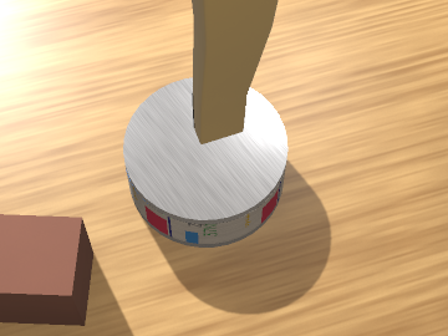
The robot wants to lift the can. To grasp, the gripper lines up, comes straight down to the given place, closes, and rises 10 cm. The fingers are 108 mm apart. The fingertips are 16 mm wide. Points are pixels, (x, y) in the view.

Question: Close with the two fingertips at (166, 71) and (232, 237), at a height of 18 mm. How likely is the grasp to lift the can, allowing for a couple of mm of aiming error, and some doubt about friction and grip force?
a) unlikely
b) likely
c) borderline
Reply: b
